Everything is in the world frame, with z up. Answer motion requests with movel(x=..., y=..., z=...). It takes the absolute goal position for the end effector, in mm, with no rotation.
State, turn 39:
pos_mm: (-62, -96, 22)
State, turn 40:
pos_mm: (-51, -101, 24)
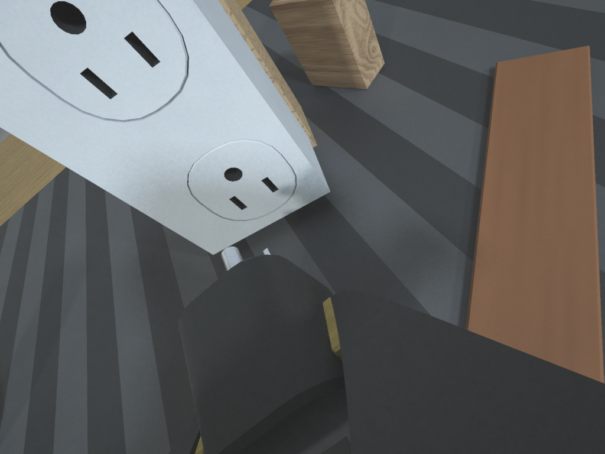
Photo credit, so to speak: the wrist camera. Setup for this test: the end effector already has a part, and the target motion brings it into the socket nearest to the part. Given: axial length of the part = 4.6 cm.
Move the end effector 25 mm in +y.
movel(x=-51, y=-76, z=24)
